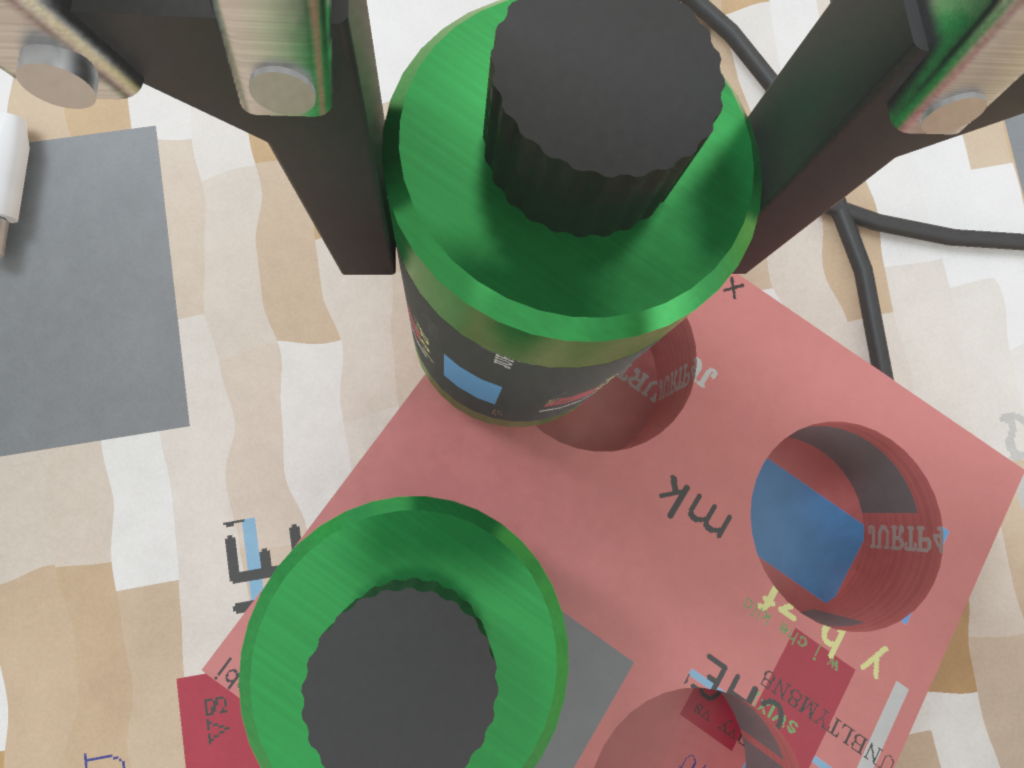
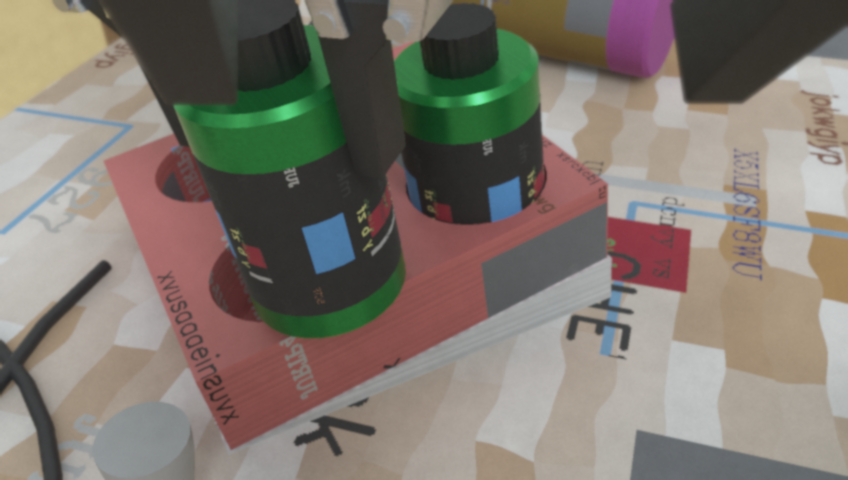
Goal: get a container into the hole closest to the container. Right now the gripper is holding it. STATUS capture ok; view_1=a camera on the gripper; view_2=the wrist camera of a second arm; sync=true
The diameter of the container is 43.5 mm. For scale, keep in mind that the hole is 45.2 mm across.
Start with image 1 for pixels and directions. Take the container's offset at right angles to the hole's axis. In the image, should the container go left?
No
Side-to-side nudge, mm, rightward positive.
19.3 mm
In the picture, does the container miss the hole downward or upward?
It misses upward in the picture.
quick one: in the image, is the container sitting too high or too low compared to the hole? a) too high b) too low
a
